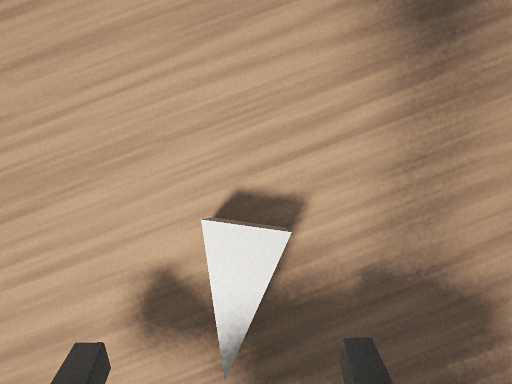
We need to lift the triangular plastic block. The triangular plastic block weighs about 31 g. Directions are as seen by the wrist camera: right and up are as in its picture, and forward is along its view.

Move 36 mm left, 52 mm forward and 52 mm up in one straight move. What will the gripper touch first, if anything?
The triangular plastic block

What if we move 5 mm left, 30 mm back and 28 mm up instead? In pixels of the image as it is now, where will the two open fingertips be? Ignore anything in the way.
[42, 299] and [346, 294]

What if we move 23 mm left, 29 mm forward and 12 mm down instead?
[78, 354] and [269, 351]

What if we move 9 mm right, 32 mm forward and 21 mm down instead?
[159, 374] and [345, 370]

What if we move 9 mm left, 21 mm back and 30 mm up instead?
[45, 282] and [324, 277]

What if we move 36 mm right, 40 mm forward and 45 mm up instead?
[224, 215] and [401, 213]
